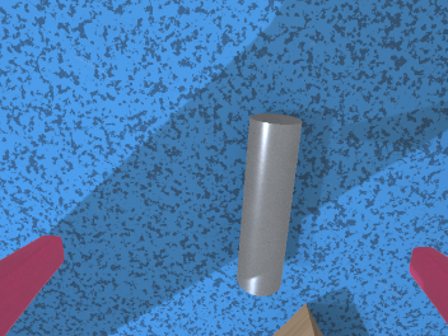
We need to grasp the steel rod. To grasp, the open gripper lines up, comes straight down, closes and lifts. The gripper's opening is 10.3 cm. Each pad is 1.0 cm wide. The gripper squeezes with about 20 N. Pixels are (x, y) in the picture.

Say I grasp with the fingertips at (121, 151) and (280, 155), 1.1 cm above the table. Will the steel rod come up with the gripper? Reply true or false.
false
